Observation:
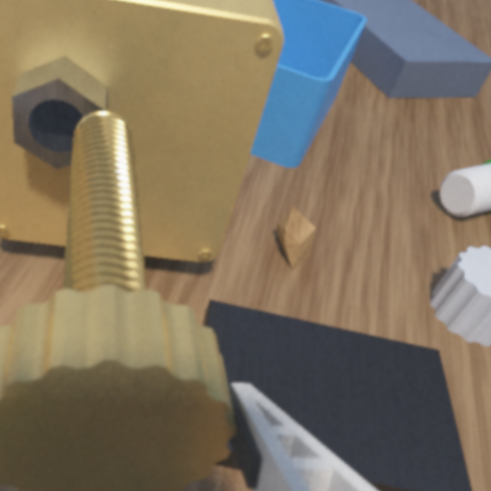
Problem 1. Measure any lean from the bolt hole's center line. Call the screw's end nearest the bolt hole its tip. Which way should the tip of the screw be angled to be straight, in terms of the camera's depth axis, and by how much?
Toward the camera, 4.7°
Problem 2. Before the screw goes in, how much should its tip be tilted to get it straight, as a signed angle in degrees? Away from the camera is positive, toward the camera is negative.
-4.7°
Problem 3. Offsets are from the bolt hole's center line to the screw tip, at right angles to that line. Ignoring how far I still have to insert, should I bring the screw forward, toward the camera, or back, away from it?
I should bring it back.
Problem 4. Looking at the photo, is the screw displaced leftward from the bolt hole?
No
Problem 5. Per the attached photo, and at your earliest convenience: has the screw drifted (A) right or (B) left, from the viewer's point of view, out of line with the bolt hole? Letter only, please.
A
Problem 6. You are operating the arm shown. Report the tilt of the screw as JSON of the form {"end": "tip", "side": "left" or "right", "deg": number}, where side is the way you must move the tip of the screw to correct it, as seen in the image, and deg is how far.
{"end": "tip", "side": "right", "deg": 3.7}
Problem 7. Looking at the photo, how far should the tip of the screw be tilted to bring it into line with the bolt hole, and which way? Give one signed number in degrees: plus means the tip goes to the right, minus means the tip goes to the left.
3.7°
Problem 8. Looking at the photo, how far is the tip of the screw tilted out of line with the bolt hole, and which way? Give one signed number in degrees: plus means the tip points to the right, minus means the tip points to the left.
-3.7°
